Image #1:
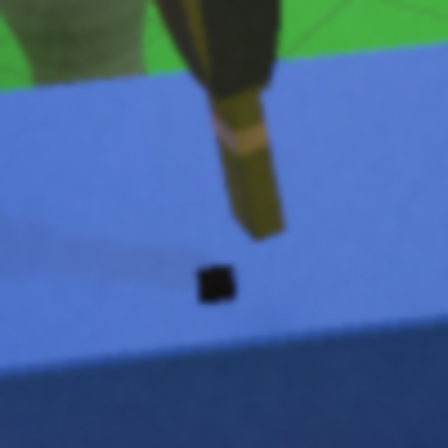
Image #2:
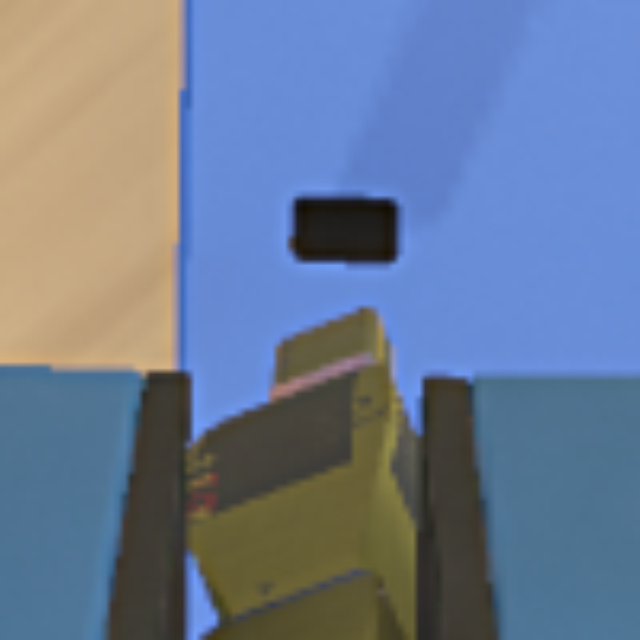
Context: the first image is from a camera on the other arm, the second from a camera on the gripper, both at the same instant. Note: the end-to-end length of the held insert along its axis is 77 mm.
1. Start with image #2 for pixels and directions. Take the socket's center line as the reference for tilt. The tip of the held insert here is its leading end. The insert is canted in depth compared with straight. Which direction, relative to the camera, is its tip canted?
Away from the camera

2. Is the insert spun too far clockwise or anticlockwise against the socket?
anticlockwise

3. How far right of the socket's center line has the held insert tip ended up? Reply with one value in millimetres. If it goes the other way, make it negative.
0

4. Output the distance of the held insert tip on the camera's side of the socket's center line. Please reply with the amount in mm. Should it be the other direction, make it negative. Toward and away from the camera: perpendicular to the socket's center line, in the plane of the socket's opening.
-5

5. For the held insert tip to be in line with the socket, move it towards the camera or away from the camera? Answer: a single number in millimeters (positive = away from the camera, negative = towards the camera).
-5

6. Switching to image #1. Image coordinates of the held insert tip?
(259, 223)

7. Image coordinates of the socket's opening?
(216, 284)

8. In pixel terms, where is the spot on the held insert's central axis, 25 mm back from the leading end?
(217, 13)

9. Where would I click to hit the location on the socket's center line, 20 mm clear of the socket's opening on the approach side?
(191, 123)

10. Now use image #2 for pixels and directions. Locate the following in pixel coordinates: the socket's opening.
(345, 230)

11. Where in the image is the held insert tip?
(335, 352)

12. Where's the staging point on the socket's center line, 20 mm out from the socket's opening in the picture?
(337, 329)

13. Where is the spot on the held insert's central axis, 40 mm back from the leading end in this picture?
(316, 570)

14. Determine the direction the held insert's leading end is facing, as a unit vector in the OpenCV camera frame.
[0.01, -0.10, 0.99]

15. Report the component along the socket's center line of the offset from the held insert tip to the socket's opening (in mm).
7 mm

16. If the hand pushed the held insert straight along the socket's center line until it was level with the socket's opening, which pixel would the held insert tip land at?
(338, 315)

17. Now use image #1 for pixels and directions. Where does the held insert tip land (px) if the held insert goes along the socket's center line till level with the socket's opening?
(267, 279)

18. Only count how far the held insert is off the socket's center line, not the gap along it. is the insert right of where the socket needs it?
yes
